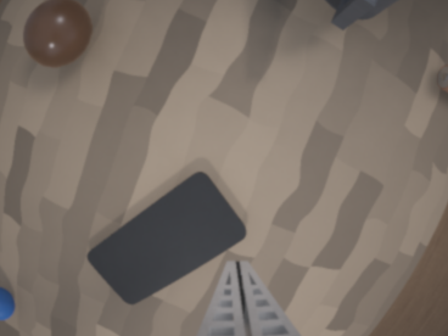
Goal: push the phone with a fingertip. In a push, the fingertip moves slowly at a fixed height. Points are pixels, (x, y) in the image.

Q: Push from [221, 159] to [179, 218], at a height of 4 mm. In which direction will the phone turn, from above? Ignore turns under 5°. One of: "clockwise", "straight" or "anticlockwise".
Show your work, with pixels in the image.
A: In the image, it goes mostly down.
The center of mass is at [160, 246].
The push's line passes through the center of mass.
Pushing down, through the center of mass, slides it with almost no turn.
Answer: straight
